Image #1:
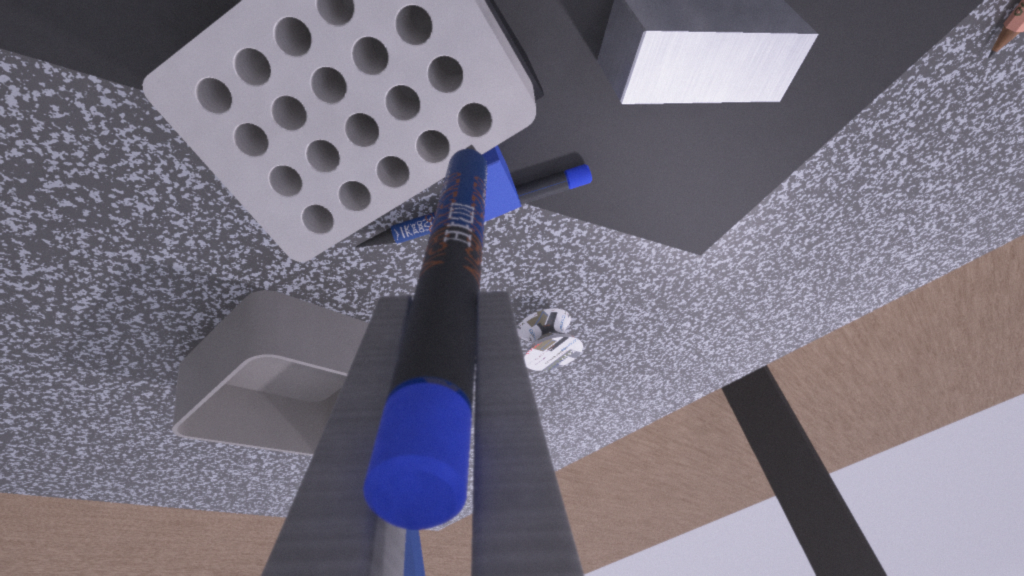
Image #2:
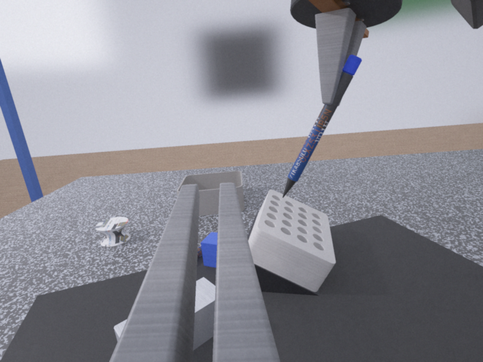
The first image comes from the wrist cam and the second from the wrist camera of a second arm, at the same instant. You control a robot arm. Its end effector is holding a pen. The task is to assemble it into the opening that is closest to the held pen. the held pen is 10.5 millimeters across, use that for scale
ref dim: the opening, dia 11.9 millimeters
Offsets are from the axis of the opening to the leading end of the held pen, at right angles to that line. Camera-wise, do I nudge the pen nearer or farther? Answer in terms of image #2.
farther

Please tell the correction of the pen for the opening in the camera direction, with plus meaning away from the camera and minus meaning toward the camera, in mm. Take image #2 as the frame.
+0.8 mm

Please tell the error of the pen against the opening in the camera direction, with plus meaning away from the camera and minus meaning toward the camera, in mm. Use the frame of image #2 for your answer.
-0.8 mm
